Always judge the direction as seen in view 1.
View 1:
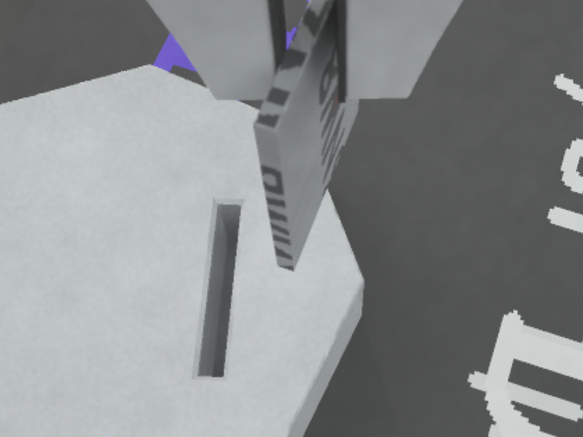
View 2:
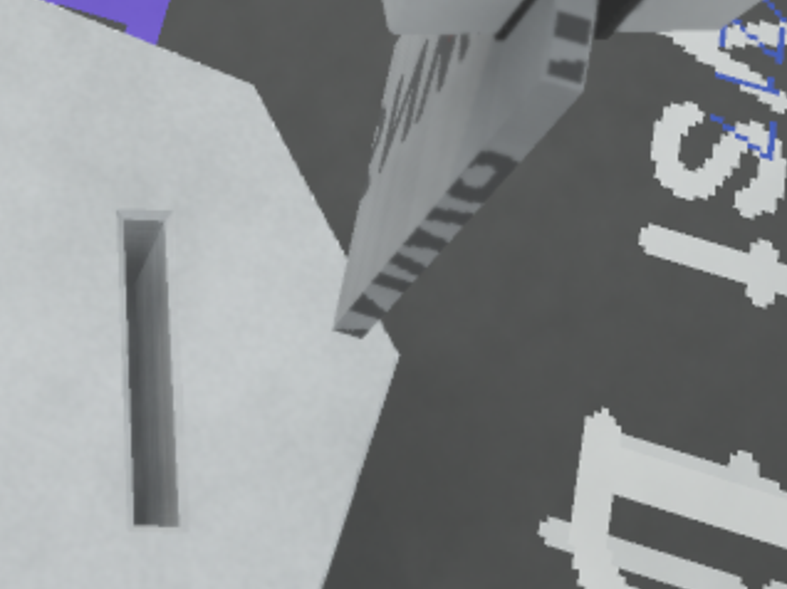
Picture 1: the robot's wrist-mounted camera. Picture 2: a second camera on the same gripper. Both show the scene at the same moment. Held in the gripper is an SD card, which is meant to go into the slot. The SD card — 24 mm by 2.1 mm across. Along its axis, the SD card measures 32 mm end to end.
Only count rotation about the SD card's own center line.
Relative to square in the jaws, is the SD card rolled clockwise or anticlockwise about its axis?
clockwise

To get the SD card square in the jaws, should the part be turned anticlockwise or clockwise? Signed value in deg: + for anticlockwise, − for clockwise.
20.7
